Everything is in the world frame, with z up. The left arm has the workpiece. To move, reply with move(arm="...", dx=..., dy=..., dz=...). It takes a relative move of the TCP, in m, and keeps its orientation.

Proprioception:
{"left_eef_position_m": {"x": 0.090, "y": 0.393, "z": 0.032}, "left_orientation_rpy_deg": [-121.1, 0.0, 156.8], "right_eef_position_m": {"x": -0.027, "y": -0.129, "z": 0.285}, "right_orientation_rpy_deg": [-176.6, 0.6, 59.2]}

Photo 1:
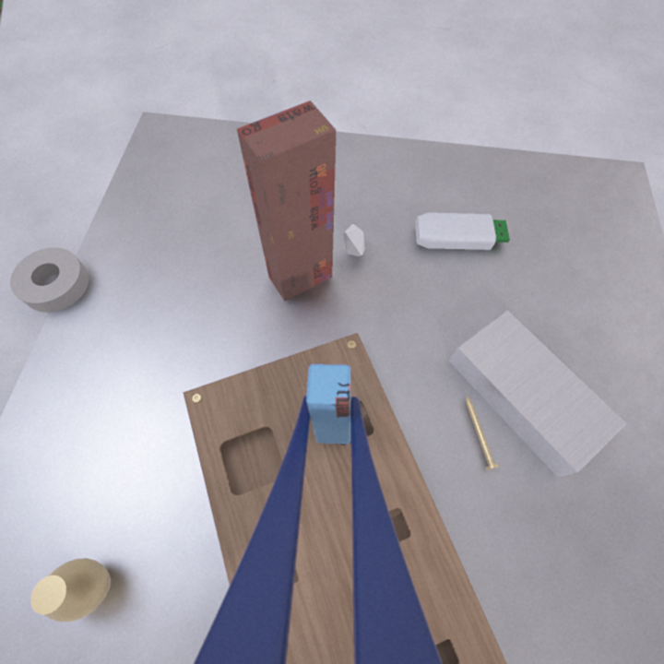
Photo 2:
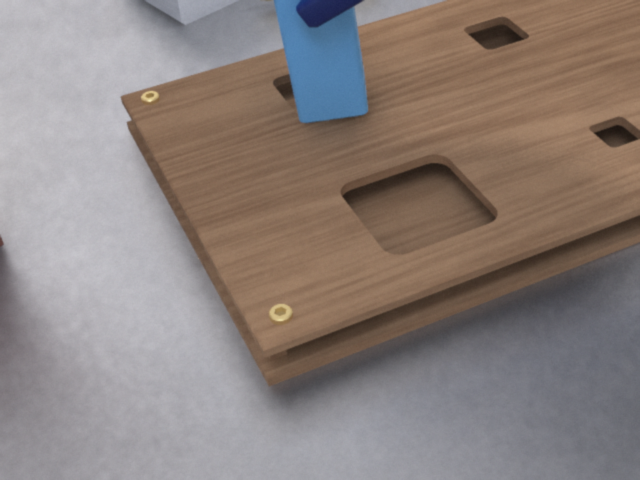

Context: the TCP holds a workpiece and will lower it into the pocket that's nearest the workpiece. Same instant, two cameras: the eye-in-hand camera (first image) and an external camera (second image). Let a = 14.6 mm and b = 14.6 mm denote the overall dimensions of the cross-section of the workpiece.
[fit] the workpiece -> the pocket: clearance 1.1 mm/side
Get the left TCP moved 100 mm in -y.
move(arm="left", dx=0.000, dy=-0.100, dz=0.000)
